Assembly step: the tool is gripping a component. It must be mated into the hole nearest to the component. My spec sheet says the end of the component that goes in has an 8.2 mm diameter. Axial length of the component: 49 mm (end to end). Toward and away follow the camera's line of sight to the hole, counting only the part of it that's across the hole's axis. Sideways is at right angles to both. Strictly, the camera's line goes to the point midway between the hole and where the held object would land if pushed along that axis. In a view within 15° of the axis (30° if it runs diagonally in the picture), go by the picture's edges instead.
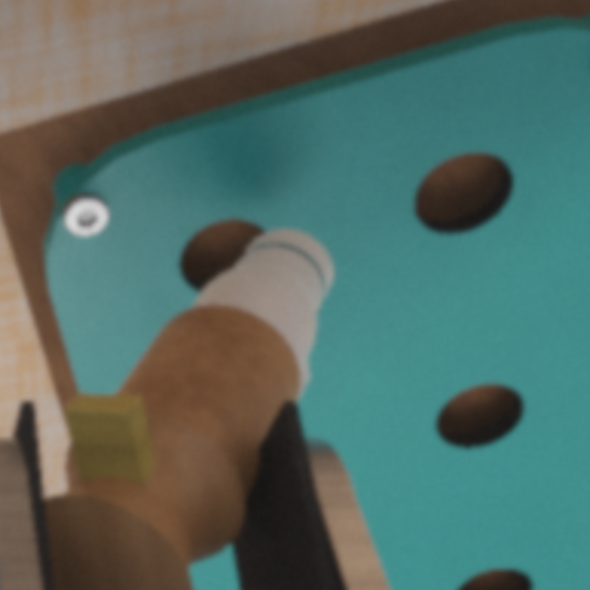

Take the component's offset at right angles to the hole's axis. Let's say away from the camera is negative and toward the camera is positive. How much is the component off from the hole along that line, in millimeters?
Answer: +2.6 mm
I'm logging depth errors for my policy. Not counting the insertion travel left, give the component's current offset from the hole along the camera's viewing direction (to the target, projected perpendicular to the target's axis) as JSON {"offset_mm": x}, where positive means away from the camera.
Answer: {"offset_mm": -2.6}
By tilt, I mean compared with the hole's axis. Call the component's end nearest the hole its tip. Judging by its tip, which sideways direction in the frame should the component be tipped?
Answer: Left
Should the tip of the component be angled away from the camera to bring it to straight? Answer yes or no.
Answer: no
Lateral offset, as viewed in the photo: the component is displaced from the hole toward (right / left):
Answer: Right
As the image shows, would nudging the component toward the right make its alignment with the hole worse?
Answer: Yes
